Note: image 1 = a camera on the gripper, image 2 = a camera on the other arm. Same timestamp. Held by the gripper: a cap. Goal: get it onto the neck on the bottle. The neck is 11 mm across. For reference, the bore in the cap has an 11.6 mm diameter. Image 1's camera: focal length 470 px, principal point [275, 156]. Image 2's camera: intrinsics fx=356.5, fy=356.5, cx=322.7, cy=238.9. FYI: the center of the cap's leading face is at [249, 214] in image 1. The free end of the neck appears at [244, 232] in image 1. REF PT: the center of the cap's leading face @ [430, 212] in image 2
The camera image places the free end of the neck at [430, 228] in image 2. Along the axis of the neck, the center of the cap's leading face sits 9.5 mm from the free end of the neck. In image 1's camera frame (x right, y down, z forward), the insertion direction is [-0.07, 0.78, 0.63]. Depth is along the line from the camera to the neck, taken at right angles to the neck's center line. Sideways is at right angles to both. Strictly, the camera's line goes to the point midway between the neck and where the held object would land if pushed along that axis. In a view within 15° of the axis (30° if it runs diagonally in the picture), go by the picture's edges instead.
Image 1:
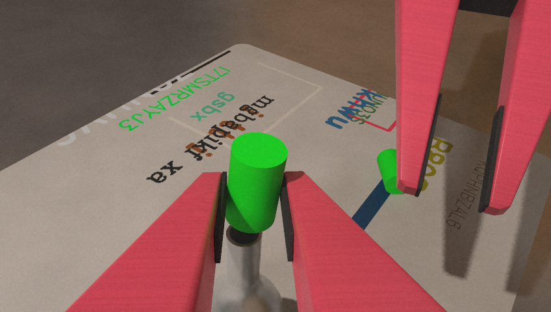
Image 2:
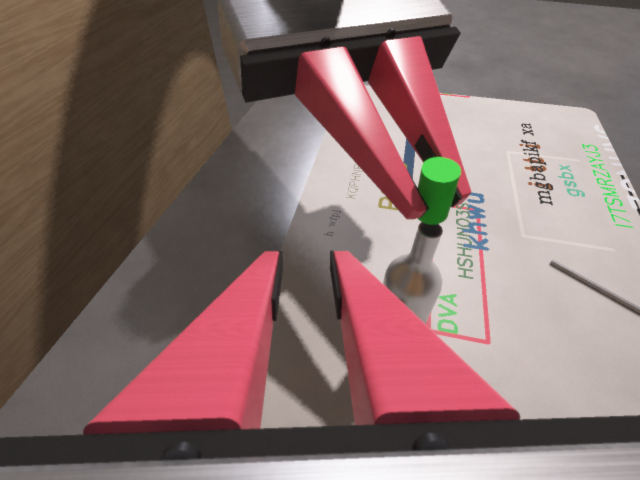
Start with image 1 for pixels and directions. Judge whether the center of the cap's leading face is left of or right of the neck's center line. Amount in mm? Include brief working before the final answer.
Leading end at [249, 214], neck at [244, 232]
Gap along the axis ≈ 9.5 mm
Pushed straight on, it lands at [248, 236]
Its miss has a component of 4.8 px right
Scale that way ≈ 3.34 px/mm
Offset = 4.8 / 3.34 = 1.4 mm
=> 1.4 mm right
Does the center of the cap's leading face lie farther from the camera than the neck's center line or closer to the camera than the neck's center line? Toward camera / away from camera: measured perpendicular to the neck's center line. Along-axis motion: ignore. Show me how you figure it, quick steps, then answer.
Image 1: leading end at [249, 214], neck at [244, 232]
Image 2: leading end at [430, 212], neck at [430, 228]
Let g be the gap along the axis, d the offset away from image 1's camera, and s the offset to the right in image 1
s ≈ 1.4 mm
In image 1 it looks 5.1 mm out along the axis: 0.67 g + 0.75 d - 0.01 s = 5.1
In image 2 it looks 6.7 mm out along the axis: 0.7 g - 0.49 d - 0.52 s = 6.7
Solving: g = 9.5 mm, d = -1.6 mm
=> Closer
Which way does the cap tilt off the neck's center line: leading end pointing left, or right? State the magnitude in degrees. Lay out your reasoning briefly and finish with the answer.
Leading end at [249, 214]
20 mm back along its center line: [257, 161]
If it were straight, that would be at [252, 160]
The difference has a component of 5.5 px right
At about 3.86 px/mm, that's 5.5 / 3.86 = 1.4 mm
Its top leans asin(1.4 / 20) = 4° that way, so its leading end points left
=> 4° left
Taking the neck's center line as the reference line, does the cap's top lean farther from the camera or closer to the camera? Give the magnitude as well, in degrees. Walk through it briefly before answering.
If it were straight, the cap would be seen about 44° from end-on
It's seen about 44° from end-on
Its top leans 44 - 44 = 0°
=> 0°
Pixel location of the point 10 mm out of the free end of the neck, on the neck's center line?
[245, 209]
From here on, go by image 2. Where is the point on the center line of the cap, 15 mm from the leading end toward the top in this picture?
[436, 186]
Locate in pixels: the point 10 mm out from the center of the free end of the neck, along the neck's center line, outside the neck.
[435, 213]
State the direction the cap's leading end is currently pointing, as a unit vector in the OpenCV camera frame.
[0.07, 0.62, 0.78]
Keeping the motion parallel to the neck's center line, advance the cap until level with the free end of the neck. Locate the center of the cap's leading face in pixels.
[425, 227]
